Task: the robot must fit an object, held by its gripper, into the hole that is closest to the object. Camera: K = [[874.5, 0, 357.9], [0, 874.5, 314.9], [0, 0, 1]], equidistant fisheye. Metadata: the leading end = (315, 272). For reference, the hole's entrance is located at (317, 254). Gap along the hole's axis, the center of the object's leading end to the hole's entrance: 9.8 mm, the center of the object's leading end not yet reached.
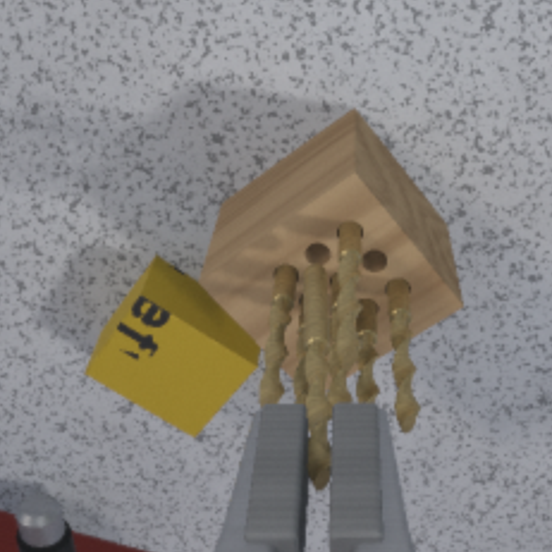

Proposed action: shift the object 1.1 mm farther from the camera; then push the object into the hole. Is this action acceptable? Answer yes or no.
No. Tilt the object's rear end 3° left, pivoting on its leading end. Then make that move, and slide it straight in.
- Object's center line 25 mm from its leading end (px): (317, 343)
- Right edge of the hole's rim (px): (330, 255)
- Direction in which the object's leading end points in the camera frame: [-0.06, -0.53, 0.84]
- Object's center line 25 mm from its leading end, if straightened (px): (310, 344)
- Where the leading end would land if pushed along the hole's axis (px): (317, 249)
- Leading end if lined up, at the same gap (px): (316, 277)
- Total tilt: 3°
